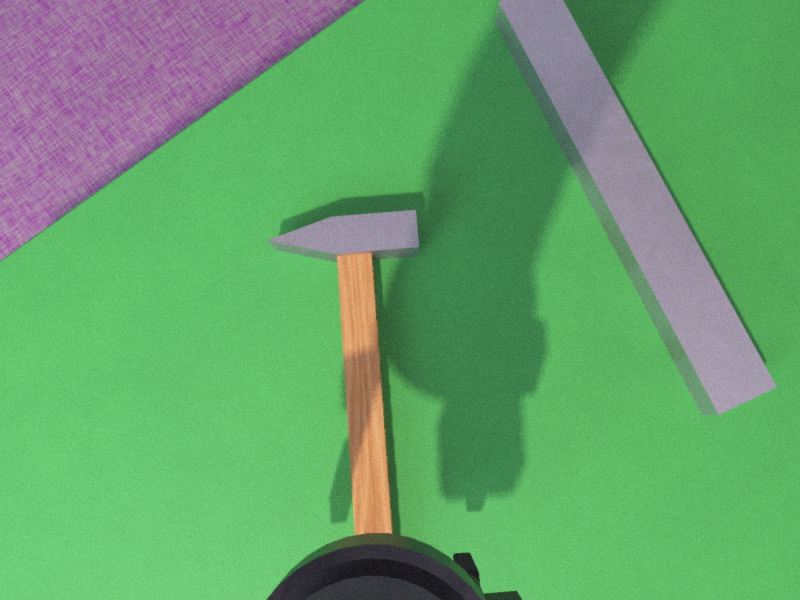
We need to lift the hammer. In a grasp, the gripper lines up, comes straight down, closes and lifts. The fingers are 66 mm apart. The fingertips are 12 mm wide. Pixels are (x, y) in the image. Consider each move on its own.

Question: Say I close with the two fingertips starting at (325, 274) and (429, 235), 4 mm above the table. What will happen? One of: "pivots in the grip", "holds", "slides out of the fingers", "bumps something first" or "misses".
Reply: holds

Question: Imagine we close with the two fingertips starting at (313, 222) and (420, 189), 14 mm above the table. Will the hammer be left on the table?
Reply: Yes

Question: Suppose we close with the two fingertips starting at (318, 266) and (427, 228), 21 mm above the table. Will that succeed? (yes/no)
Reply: no

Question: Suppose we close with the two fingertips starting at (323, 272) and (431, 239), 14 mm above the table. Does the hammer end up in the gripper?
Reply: Yes.

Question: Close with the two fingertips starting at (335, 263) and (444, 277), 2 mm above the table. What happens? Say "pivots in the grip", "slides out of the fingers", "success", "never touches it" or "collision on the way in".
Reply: collision on the way in

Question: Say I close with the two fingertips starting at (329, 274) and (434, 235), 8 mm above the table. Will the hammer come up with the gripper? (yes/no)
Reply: yes

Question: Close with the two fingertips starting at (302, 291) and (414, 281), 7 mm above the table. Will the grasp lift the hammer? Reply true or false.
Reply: true

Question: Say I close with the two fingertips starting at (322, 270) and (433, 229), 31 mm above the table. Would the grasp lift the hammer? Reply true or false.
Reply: false

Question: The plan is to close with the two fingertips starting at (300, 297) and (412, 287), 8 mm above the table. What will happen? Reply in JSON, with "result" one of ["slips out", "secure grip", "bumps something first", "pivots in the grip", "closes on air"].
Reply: {"result": "secure grip"}
